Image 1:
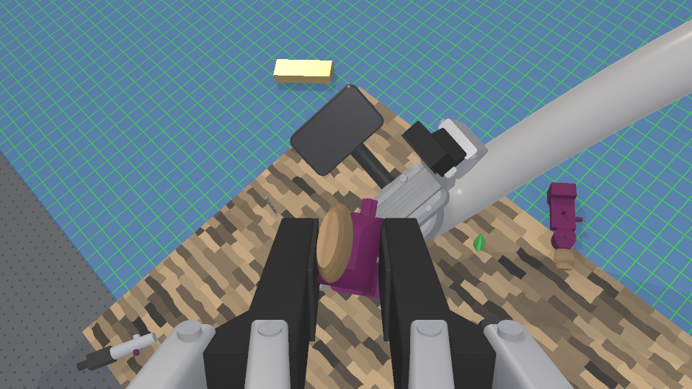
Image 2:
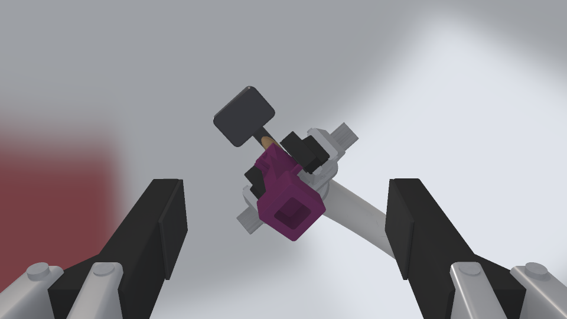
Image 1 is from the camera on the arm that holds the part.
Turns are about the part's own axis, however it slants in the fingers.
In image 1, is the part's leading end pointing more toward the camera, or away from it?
away
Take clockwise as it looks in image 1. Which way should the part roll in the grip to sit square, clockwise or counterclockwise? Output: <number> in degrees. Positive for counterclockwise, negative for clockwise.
10
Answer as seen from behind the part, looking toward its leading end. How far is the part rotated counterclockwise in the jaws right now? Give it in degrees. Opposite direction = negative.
-10
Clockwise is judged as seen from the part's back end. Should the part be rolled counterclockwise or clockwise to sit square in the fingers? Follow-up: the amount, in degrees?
counterclockwise, 10°
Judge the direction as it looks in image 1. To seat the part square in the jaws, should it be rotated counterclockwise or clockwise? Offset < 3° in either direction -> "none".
counterclockwise
